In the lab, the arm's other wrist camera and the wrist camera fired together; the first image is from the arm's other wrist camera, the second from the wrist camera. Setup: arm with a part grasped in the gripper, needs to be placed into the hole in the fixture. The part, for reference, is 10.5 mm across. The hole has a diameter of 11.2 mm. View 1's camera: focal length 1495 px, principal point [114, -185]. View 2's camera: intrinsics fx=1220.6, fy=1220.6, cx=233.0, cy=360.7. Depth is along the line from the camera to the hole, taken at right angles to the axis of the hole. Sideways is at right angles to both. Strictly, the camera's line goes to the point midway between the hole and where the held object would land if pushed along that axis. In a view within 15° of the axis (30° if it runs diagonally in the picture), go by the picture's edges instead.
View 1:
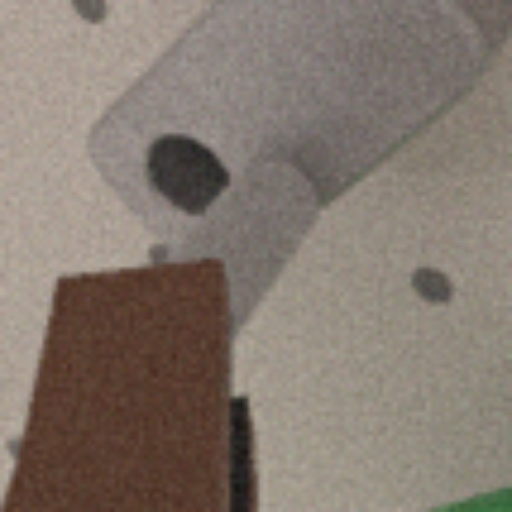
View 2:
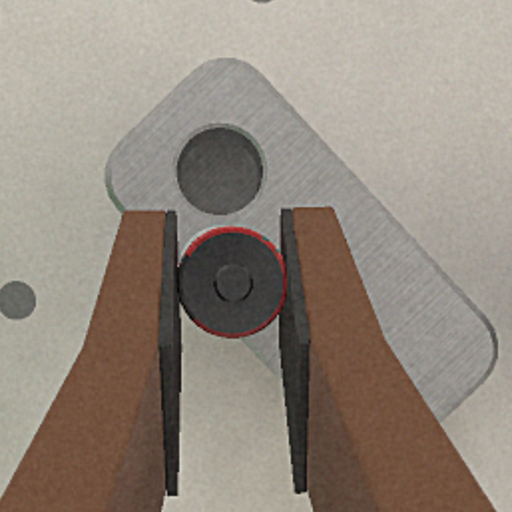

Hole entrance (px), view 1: [187, 178]
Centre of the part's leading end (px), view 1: [278, 195]
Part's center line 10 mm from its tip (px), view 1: [241, 244]
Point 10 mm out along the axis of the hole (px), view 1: [146, 226]
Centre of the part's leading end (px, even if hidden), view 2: [220, 266]
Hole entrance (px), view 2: [219, 171]
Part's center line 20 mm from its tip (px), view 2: [224, 272]
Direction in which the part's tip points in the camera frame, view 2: [-0.04, -0.11, 0.99]
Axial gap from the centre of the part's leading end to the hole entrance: 0.3 mm
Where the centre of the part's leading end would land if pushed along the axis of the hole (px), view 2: [220, 266]
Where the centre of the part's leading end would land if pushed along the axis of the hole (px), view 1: [279, 194]

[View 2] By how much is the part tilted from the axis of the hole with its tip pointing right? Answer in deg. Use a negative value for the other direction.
-1

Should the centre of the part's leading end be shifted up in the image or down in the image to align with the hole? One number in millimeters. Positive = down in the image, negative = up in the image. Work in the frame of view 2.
-12.2

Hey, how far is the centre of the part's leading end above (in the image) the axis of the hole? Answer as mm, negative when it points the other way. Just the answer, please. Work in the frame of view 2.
-12.2
